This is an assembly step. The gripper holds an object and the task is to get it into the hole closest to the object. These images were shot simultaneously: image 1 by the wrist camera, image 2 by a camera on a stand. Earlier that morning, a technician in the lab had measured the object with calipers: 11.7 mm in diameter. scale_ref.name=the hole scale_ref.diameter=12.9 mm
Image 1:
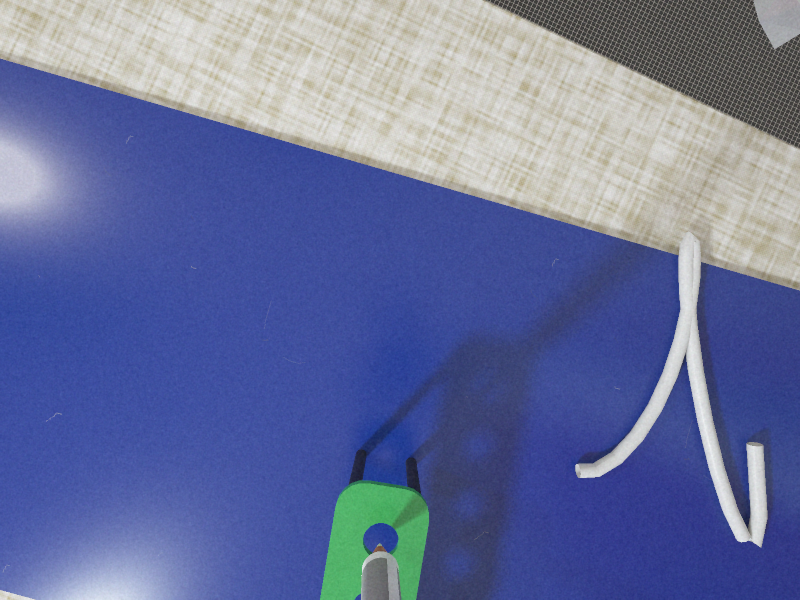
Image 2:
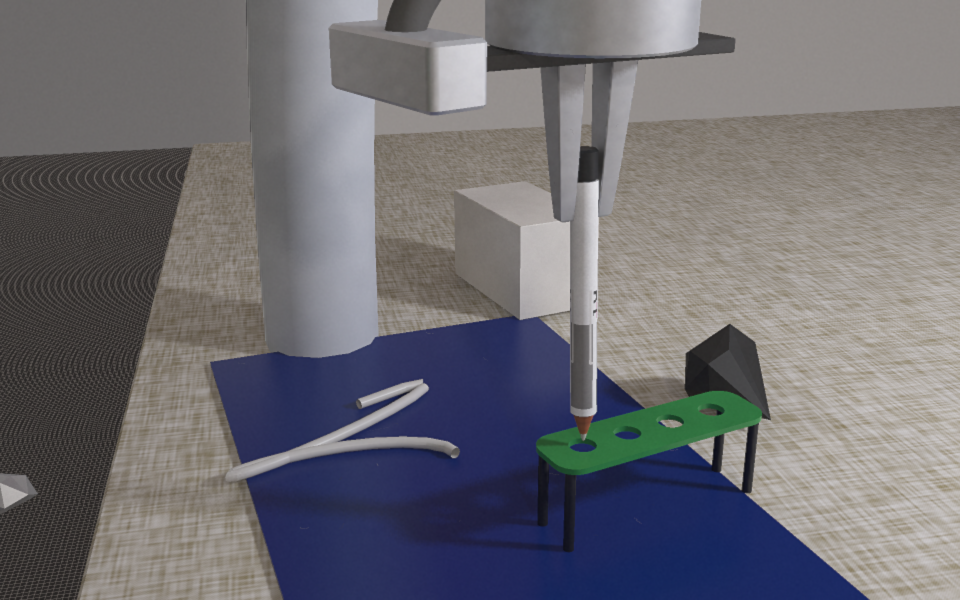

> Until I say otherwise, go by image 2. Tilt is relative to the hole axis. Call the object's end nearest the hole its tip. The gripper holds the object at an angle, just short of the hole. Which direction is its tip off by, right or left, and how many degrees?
Right, 2 degrees
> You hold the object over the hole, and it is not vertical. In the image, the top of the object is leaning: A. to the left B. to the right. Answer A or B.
A
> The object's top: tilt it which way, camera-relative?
Toward the camera.
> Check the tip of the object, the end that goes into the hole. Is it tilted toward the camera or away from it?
Toward the camera
